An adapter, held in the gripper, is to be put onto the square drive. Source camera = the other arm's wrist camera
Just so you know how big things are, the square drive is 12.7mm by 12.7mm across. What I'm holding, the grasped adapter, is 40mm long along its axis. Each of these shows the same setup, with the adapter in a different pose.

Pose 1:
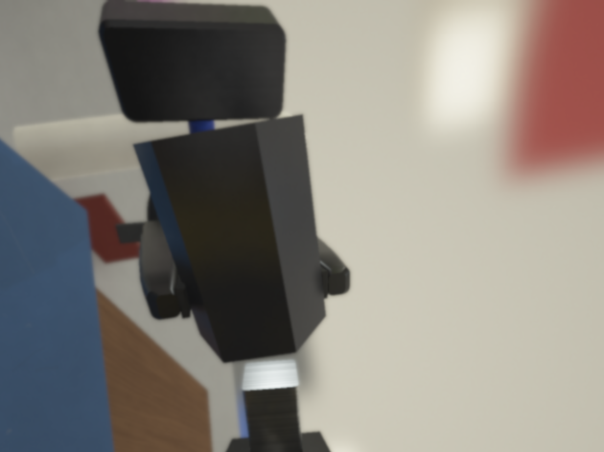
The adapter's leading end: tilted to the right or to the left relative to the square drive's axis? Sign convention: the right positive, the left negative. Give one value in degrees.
7
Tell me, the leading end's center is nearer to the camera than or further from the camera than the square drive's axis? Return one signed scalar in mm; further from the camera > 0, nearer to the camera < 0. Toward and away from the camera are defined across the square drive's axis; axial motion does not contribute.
3
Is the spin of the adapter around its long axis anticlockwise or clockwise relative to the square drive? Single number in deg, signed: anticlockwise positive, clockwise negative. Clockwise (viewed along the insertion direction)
-3
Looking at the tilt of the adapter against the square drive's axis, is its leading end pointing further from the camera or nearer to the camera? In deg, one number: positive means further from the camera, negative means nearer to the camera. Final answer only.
7

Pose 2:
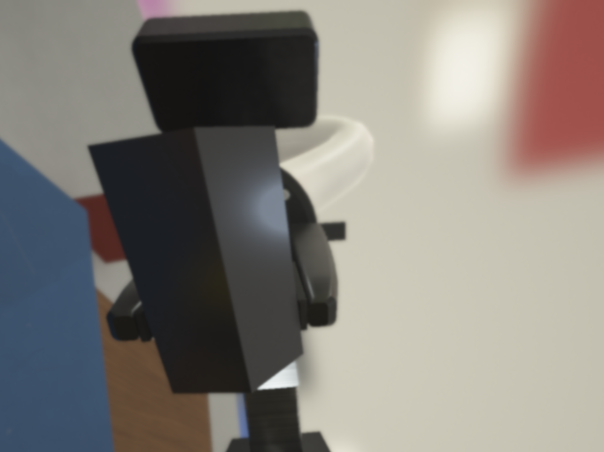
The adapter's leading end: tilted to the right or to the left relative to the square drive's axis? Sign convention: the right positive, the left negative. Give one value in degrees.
4
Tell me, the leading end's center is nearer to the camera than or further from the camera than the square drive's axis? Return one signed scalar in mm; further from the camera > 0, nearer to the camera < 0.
-6
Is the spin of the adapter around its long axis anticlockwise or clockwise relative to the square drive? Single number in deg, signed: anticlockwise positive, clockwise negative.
-12
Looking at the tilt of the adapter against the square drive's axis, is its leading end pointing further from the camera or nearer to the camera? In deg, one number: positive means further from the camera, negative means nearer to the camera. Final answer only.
2

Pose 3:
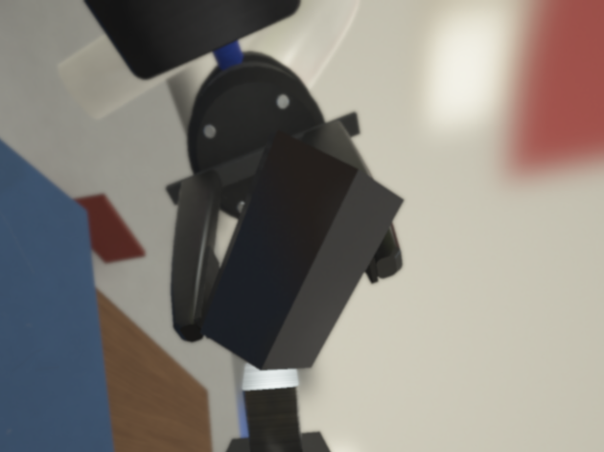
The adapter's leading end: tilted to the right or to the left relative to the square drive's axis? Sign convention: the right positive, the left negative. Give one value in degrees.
-27
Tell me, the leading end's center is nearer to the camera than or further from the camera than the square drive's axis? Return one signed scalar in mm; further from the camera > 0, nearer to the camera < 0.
3
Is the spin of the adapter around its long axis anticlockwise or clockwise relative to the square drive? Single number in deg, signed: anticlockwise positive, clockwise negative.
-25
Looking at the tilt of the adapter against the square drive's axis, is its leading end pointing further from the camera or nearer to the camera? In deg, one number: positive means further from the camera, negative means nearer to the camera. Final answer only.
4

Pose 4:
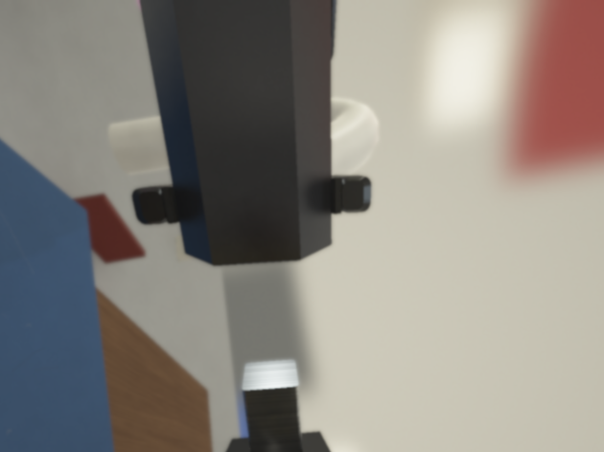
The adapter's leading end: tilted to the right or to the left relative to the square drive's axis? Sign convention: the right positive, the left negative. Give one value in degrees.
0
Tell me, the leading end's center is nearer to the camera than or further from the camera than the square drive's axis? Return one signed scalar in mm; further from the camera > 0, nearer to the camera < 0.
0
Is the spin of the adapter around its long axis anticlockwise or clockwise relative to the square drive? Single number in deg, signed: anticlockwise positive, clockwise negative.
0
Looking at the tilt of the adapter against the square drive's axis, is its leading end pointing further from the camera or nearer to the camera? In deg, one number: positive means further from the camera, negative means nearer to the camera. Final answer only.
0

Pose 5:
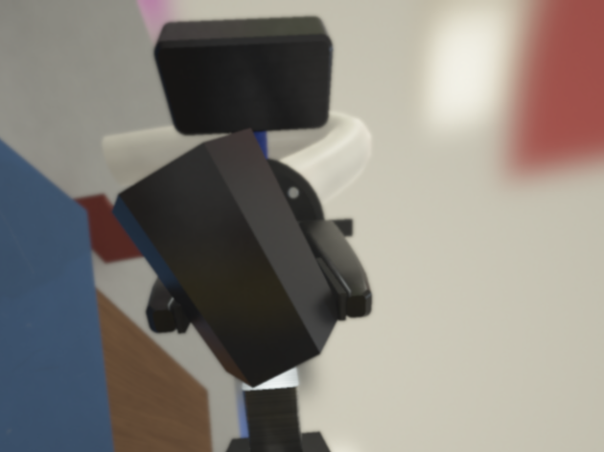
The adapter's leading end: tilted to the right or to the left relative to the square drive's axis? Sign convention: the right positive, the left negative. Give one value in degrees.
25
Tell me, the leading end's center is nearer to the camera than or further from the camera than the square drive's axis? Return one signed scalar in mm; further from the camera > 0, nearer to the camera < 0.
-1
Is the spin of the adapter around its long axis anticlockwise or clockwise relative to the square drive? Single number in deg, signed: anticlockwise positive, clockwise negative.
1

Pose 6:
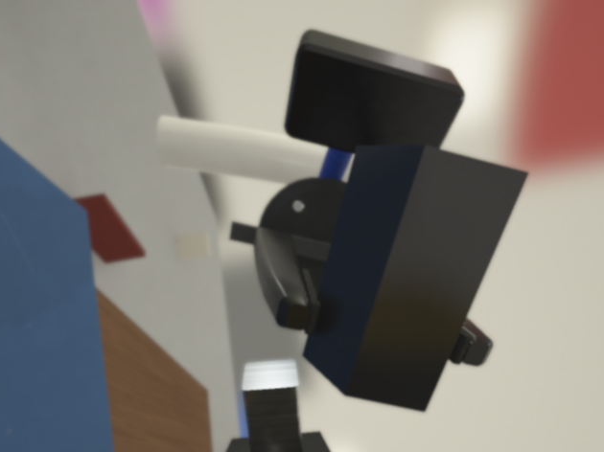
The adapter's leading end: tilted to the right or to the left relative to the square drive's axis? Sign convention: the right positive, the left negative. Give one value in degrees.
-16
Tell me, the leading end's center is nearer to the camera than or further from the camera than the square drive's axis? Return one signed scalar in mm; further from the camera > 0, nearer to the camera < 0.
-7
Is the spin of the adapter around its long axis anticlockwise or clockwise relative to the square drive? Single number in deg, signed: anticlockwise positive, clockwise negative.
-5
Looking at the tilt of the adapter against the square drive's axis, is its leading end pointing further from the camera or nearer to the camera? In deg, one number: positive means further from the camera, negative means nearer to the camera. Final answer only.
-4

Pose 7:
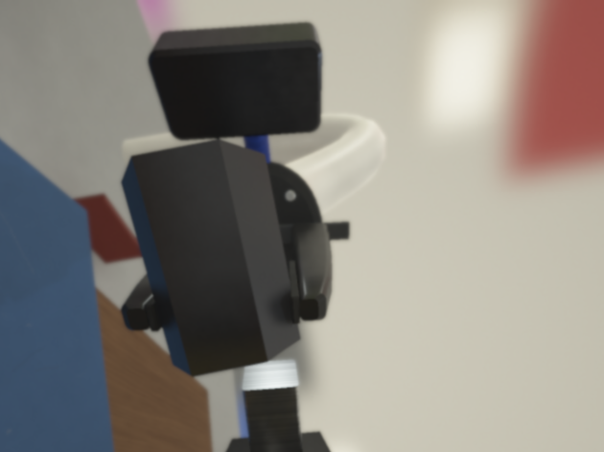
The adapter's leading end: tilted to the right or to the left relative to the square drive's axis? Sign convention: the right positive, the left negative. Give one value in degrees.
6
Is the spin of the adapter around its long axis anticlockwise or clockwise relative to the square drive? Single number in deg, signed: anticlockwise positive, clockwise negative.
1
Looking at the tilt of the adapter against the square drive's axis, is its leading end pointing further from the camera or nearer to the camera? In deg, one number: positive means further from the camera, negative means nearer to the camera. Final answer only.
-13

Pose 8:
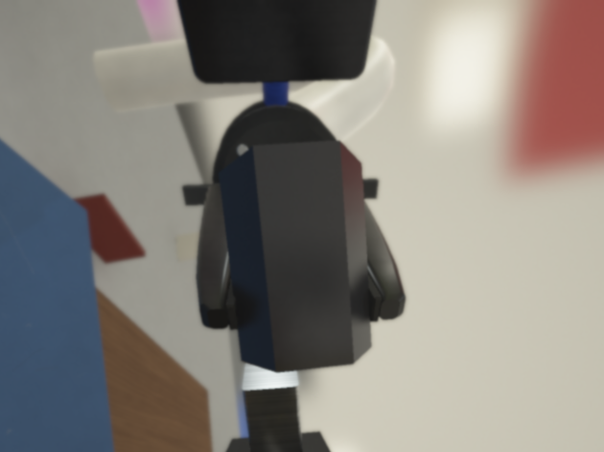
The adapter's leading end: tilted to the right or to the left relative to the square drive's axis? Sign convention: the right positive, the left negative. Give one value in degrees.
2
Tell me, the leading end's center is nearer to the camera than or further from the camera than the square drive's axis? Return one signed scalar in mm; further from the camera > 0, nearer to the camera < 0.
-2
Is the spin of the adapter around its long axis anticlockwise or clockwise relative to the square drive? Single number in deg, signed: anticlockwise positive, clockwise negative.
2
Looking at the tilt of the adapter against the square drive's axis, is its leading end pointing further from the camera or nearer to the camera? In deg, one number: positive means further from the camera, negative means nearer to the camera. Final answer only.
-15
